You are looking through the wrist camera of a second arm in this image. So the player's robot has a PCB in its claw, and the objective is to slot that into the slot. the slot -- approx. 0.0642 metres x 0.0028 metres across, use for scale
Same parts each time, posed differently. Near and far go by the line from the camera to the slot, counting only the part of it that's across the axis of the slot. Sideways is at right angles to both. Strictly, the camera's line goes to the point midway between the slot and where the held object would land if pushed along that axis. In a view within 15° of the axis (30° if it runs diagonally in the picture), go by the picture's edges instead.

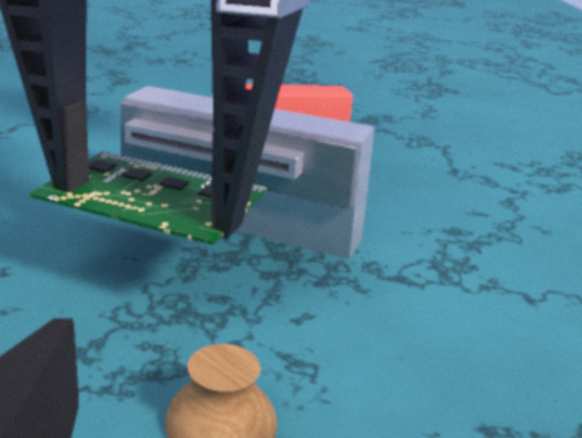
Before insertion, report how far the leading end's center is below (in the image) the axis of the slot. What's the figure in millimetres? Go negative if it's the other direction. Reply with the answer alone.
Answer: 0
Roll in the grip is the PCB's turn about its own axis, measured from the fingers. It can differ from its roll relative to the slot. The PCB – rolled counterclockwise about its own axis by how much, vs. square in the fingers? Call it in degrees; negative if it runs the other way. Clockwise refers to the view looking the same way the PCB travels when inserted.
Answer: -2
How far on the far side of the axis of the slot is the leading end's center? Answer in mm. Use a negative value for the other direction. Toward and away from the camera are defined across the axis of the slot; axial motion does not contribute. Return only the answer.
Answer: 0
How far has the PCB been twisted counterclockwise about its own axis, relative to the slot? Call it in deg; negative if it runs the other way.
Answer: 0
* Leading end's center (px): (180, 170)
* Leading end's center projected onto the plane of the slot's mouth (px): (206, 151)

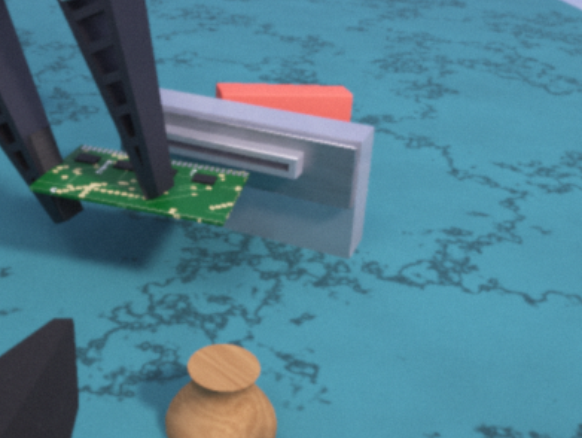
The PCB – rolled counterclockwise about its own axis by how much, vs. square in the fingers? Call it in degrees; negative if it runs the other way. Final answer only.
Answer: -29
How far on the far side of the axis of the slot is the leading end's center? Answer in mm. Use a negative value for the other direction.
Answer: 10
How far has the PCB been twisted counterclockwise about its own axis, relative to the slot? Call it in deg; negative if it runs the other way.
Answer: -2
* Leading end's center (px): (163, 160)
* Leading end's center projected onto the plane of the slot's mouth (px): (177, 150)

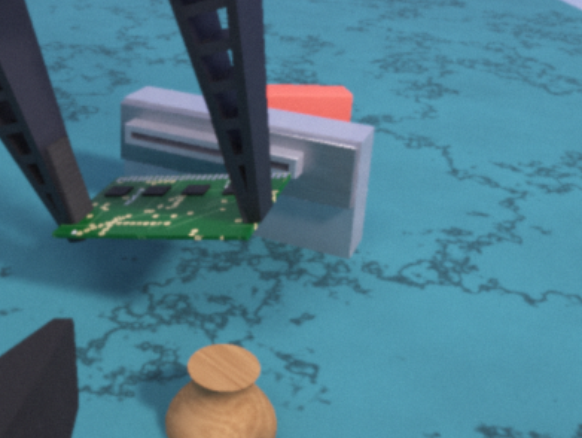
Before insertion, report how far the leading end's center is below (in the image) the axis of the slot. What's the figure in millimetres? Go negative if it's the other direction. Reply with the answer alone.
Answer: 6
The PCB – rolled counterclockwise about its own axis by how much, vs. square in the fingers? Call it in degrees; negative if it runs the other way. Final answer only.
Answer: -6
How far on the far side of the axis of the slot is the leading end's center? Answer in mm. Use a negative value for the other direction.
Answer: -8
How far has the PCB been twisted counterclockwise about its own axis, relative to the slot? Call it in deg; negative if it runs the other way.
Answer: 13
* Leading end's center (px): (200, 176)
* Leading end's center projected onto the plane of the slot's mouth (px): (231, 152)

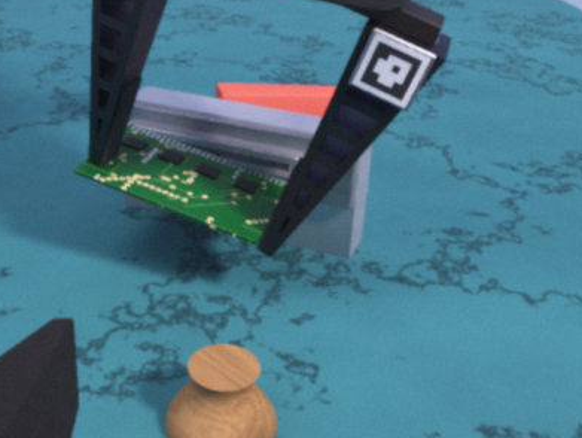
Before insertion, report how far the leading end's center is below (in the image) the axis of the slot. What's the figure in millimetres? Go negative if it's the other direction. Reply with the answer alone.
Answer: 2
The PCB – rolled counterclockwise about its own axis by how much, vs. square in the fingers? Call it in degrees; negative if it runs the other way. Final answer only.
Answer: 7
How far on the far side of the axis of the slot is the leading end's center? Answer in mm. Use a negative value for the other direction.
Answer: -2
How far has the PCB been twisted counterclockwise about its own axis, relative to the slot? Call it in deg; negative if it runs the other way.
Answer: -12
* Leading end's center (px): (209, 155)
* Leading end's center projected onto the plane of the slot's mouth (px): (213, 151)

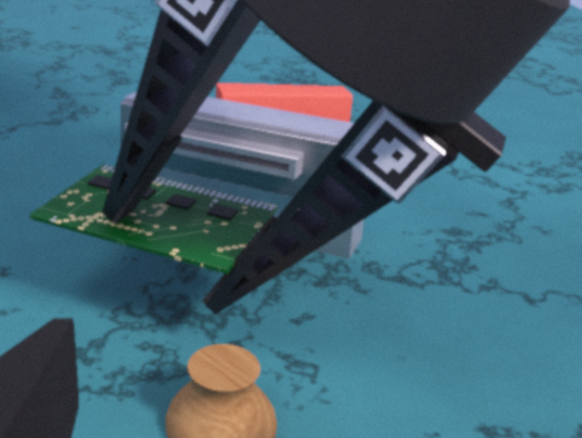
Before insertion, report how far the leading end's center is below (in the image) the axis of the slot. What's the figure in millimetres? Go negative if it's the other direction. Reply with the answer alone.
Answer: 6
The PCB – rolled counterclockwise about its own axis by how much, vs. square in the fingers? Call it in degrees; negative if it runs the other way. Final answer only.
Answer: 30
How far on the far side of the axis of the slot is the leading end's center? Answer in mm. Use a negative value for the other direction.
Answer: -4
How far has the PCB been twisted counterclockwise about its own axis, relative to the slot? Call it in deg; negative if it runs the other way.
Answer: -1
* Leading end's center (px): (186, 185)
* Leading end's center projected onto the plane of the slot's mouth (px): (223, 156)

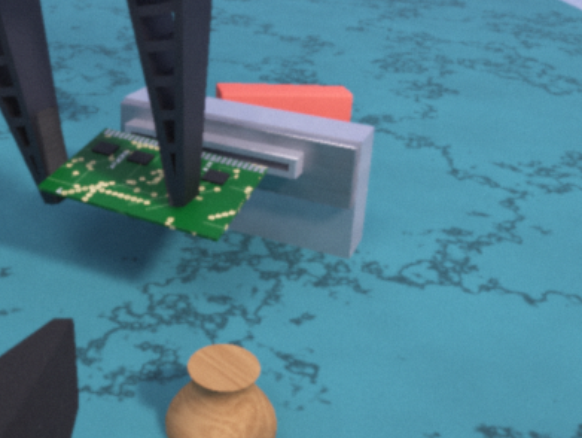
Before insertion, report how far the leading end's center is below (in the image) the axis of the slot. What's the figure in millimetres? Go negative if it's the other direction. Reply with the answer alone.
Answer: -5
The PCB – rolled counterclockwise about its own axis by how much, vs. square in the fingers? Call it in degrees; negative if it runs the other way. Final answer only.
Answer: -15
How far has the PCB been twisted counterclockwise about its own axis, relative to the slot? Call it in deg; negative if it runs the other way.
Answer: -2
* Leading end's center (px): (183, 148)
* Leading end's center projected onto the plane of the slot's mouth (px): (199, 137)
